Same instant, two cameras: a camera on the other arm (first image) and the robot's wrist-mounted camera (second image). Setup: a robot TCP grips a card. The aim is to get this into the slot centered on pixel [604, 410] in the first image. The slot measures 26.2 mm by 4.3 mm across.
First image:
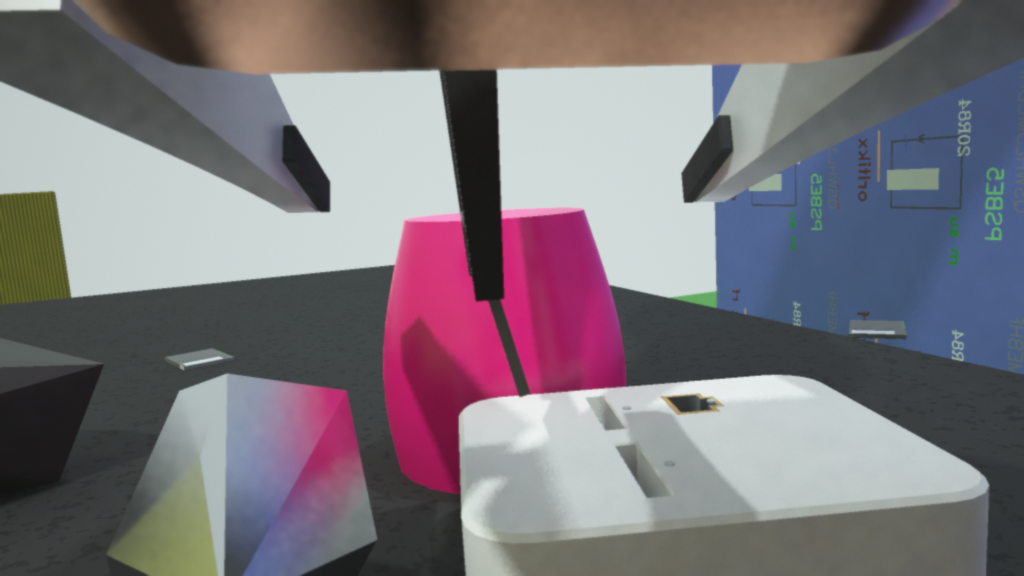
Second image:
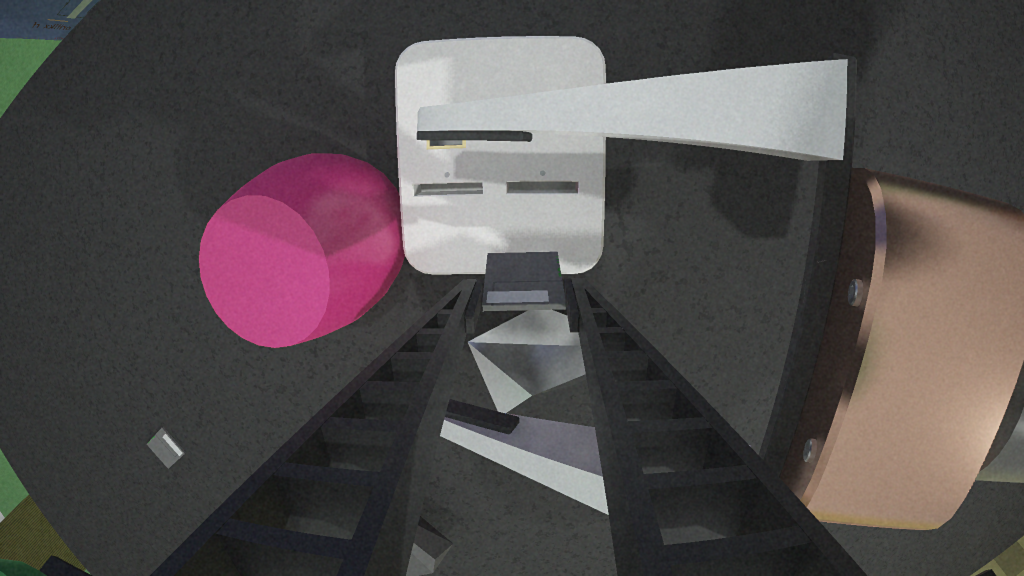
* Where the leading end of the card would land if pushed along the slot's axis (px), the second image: (523, 243)
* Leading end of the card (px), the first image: (518, 376)
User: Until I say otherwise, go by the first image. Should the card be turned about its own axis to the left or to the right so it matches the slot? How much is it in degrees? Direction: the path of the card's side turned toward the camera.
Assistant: Left, 0.5°
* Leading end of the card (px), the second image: (522, 254)
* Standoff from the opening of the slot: 17.1 mm
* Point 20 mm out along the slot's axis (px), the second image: (437, 195)
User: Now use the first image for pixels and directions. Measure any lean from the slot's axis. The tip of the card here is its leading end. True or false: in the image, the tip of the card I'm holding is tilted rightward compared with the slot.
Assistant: True
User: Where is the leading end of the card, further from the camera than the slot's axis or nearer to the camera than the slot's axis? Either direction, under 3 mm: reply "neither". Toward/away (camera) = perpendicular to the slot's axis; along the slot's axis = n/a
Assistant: Nearer
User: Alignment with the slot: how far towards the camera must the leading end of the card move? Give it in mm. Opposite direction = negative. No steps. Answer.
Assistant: -30.5
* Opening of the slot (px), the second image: (447, 189)
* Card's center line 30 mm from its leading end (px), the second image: (523, 303)
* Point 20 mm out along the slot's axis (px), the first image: (600, 325)
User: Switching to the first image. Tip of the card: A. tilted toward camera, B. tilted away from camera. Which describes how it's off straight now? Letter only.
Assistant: B
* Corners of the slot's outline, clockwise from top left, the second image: (413, 184), (482, 182), (482, 194), (413, 196)
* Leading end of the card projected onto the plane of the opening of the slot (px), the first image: (523, 463)
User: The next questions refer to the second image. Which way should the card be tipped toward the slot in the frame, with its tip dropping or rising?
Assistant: dropping
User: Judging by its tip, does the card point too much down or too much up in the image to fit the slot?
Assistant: up
